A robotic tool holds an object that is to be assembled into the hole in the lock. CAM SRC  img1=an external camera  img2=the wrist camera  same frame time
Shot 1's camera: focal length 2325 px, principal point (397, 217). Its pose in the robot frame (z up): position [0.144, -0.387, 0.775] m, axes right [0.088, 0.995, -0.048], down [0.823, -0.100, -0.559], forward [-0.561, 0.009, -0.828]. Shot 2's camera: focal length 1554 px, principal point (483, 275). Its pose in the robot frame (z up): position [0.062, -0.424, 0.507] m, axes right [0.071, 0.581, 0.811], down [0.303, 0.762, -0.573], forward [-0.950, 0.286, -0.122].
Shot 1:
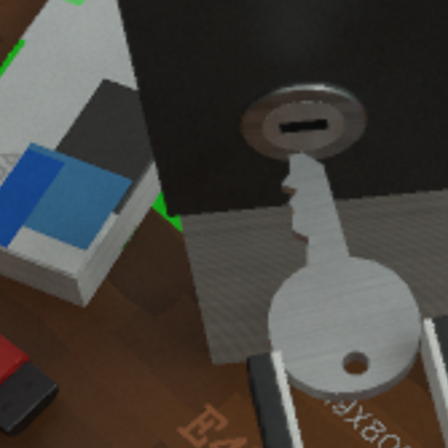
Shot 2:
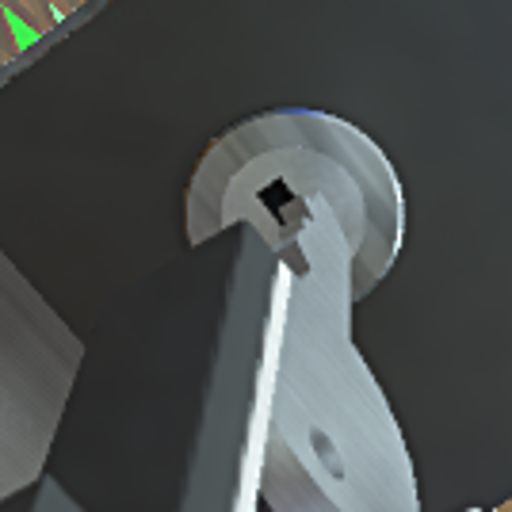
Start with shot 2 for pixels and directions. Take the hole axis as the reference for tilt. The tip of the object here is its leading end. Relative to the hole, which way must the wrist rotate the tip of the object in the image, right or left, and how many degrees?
Right, 2.6 degrees
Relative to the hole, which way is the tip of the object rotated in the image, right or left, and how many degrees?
Left, 2.6 degrees
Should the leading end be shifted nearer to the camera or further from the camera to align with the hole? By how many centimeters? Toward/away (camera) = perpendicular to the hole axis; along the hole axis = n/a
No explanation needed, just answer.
further, 0.38 cm
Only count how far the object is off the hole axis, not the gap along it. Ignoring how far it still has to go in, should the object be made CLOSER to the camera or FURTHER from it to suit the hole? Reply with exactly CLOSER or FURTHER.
FURTHER
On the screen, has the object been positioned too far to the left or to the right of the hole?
It has been positioned too far to the right.
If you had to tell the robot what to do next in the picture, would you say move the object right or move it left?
I'd say move it left.
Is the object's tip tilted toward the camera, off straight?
Yes.
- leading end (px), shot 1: (295, 157)
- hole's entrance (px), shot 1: (303, 126)
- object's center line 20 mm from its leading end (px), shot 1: (327, 267)
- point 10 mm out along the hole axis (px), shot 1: (307, 176)
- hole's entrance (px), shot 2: (293, 217)
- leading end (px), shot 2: (313, 206)
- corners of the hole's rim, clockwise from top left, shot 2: (255, 194), (279, 175), (331, 241), (307, 258)
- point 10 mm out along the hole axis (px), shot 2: (288, 249)
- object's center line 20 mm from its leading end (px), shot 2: (309, 325)
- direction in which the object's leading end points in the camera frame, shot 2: [-0.08, -0.48, 0.87]
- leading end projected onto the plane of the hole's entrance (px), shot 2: (316, 180)
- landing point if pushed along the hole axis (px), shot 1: (292, 112)
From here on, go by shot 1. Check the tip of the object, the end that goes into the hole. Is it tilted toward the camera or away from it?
Toward the camera
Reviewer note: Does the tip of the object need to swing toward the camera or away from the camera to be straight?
The tip needs to swing 5.7° away from the camera.
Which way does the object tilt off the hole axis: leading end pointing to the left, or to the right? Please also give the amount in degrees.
left, 9.7°
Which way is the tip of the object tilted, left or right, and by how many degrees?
Left, 9.7 degrees
